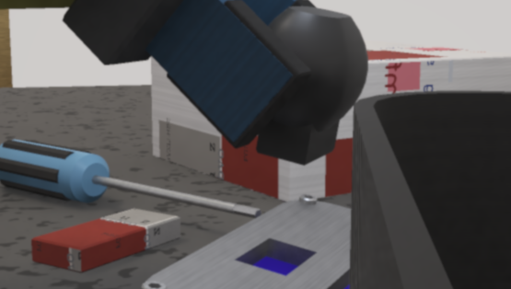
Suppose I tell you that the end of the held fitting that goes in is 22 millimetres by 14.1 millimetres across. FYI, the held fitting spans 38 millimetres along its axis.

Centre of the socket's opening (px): (277, 256)
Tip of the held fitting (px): (295, 152)
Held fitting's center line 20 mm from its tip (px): (308, 80)
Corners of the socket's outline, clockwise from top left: (234, 259), (269, 237), (317, 252), (286, 276)
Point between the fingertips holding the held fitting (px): (307, 101)
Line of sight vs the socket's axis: 69°
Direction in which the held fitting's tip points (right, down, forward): [-0.18, 0.95, 0.25]
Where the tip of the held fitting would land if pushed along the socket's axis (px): (277, 255)
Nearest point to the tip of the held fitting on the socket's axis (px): (295, 152)
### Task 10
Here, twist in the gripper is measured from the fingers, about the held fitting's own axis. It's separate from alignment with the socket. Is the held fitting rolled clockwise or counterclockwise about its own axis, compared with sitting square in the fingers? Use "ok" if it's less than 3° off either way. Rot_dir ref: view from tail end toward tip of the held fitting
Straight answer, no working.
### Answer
ok
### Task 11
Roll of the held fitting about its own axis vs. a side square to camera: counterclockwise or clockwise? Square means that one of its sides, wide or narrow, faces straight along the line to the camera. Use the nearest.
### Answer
Clockwise
